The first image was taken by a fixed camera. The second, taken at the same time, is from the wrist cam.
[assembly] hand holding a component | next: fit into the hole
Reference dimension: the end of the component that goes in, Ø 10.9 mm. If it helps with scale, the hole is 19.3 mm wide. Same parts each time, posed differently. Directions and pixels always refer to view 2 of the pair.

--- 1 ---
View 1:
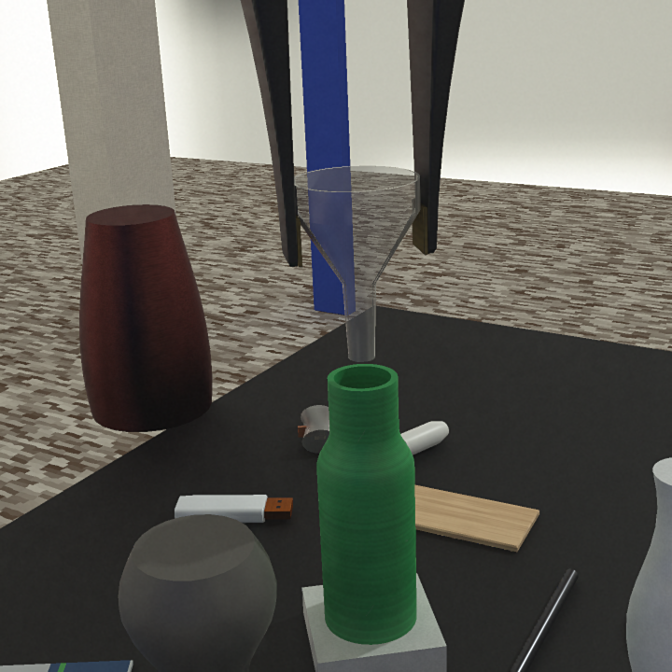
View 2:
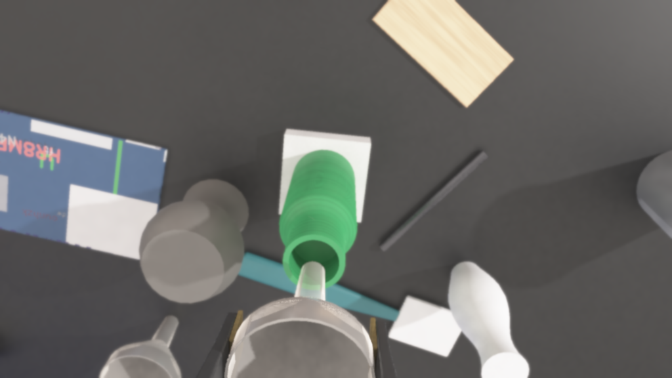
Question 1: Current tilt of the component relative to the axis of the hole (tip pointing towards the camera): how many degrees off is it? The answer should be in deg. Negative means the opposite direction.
0
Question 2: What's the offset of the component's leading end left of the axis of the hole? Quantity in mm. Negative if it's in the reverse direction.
0.0
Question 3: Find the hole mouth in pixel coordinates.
[313, 262]

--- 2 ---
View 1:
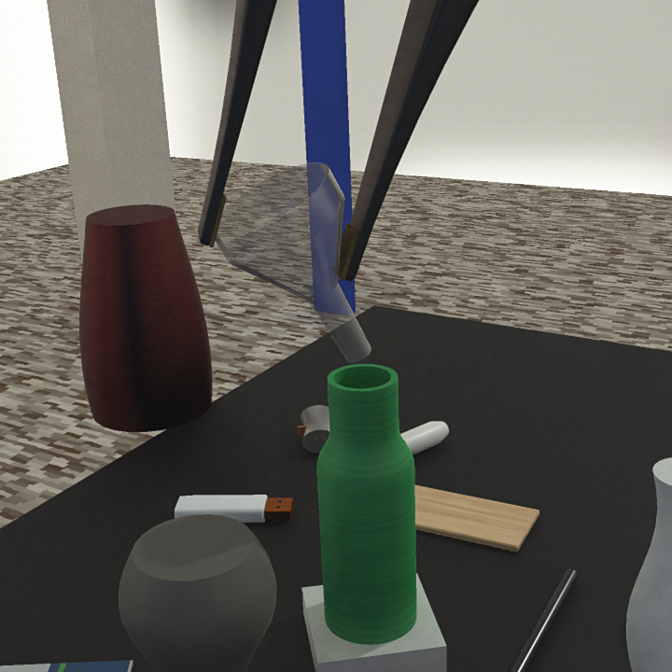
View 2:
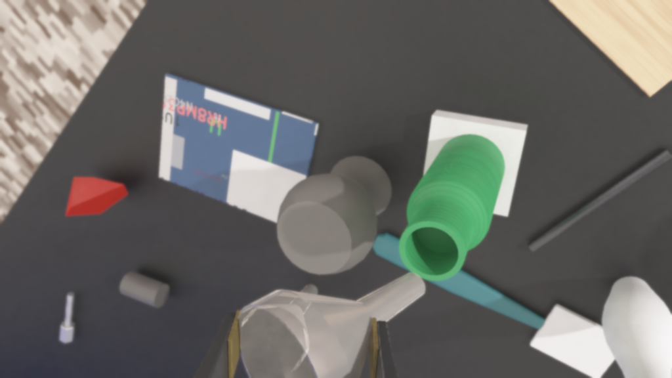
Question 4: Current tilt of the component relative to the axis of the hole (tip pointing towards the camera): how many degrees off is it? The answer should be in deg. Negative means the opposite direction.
+11
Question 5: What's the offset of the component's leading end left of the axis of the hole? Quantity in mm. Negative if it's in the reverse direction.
+0.3
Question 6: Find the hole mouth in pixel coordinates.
[431, 251]

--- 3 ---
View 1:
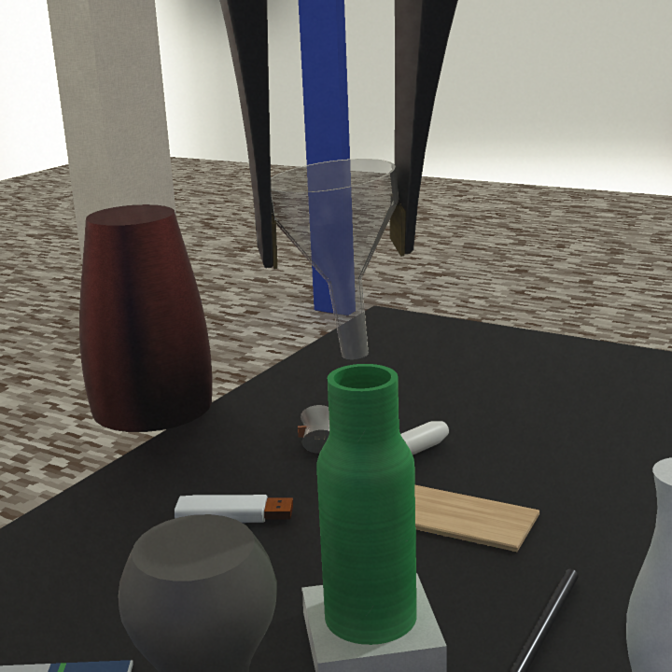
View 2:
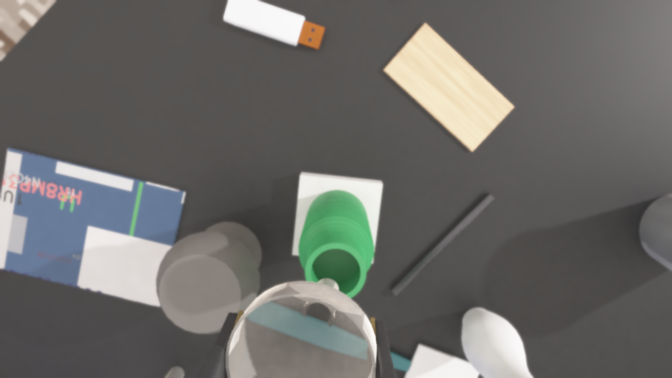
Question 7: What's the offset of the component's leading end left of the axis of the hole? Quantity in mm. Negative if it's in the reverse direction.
+3.0
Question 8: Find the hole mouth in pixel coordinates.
[335, 272]
